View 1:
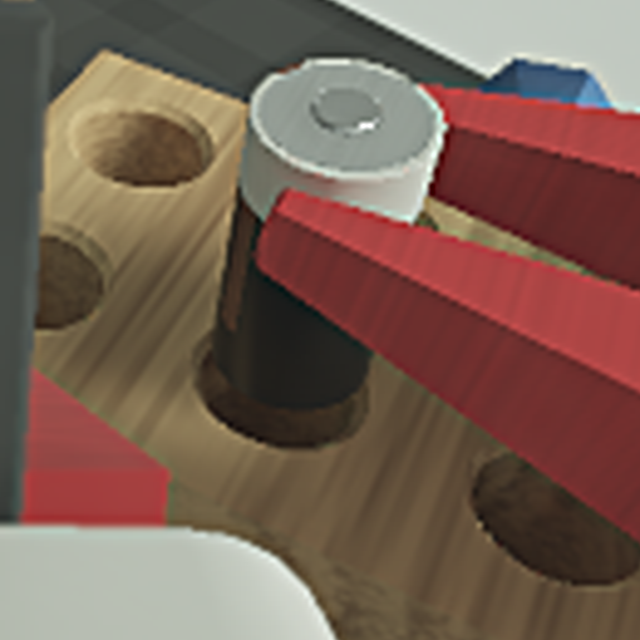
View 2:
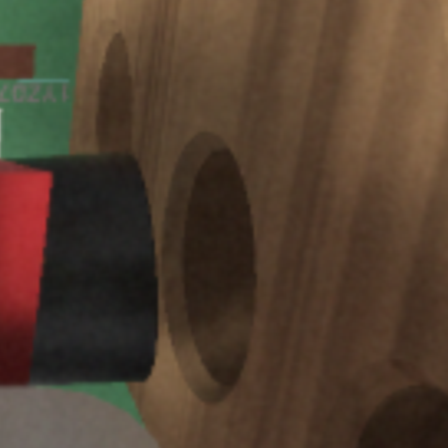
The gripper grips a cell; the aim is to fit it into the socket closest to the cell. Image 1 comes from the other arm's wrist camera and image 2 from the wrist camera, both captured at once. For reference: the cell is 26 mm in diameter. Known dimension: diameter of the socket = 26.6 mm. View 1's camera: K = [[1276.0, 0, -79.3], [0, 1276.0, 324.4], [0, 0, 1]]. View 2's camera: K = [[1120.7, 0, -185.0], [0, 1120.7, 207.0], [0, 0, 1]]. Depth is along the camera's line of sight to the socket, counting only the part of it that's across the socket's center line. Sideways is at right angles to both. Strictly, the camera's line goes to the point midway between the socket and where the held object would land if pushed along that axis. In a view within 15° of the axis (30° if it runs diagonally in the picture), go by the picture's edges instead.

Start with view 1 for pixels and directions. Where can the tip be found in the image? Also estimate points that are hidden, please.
[289, 350]
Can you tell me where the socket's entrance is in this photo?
[279, 381]
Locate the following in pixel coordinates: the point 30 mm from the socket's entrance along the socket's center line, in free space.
[329, 251]
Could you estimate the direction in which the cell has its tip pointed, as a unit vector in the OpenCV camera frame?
[0.06, 0.66, 0.74]
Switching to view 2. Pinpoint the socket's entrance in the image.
[203, 266]
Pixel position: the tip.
[137, 265]
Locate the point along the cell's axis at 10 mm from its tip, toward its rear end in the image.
[47, 270]
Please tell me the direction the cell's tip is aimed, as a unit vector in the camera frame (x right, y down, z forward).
[0.99, -0.06, -0.11]
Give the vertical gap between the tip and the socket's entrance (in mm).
7 mm
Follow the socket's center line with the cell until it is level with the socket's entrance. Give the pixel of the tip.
[203, 265]
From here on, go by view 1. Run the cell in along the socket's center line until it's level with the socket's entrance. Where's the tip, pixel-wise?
[278, 380]
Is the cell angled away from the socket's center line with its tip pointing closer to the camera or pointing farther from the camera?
Farther
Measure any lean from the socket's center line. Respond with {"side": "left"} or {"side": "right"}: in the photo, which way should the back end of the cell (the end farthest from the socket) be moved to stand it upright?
{"side": "right"}
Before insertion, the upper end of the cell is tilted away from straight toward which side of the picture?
Left
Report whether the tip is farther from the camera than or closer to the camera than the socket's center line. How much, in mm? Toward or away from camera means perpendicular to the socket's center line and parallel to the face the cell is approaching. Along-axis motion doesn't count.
0 mm
